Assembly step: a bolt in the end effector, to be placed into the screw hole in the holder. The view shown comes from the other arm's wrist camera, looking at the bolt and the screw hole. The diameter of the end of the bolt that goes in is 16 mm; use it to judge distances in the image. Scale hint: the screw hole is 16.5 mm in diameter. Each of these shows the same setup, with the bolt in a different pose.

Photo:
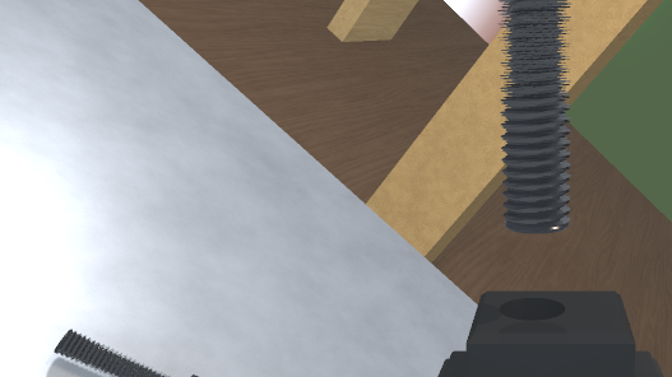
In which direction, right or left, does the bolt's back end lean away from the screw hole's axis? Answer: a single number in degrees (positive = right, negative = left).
0
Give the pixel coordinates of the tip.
(537, 225)
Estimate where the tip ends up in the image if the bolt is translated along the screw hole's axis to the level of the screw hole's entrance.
(537, 310)

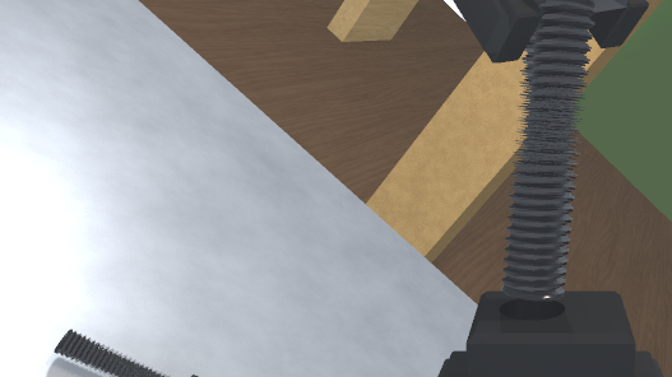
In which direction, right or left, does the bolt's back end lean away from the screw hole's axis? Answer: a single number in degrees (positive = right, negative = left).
6
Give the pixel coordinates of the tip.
(532, 293)
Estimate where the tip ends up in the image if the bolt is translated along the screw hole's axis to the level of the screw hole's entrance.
(532, 308)

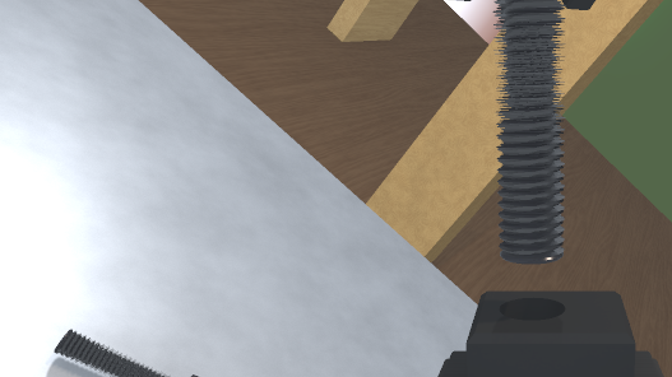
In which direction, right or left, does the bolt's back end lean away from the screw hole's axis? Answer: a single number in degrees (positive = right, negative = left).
0
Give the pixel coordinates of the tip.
(531, 256)
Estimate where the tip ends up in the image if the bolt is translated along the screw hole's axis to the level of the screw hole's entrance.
(532, 308)

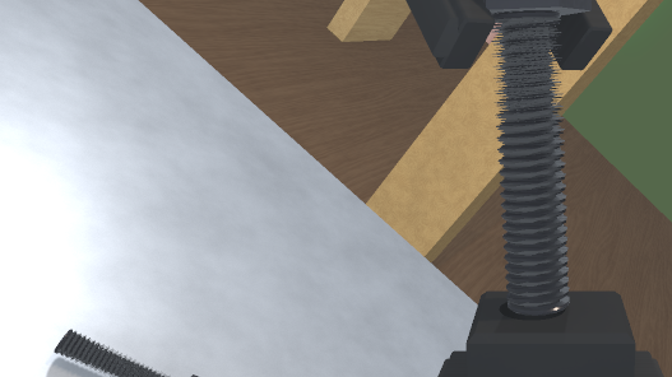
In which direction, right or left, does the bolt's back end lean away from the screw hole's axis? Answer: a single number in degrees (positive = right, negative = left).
-2
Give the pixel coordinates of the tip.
(538, 305)
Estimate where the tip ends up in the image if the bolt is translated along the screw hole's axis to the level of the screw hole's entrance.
(538, 306)

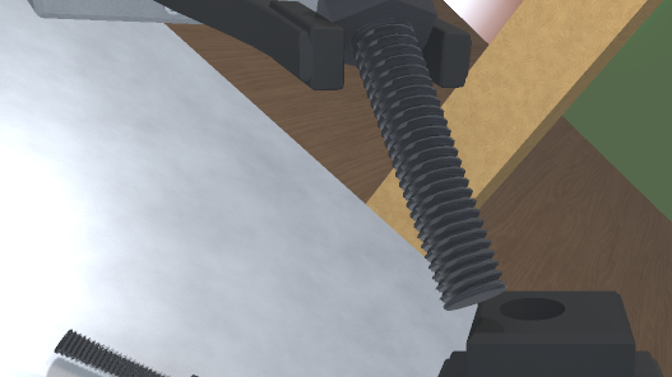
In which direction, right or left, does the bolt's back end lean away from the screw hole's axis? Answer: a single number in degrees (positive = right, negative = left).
-18
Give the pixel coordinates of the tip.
(476, 299)
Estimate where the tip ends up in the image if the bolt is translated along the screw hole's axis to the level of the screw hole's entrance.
(477, 324)
